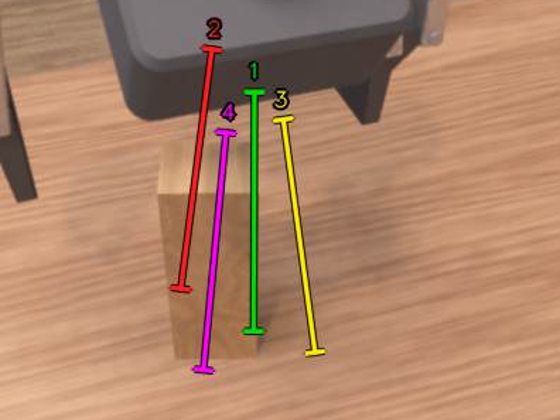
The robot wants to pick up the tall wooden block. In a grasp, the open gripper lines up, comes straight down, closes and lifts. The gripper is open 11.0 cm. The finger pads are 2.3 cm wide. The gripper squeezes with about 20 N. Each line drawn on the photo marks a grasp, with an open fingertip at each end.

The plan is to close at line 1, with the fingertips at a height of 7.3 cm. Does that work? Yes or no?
Yes
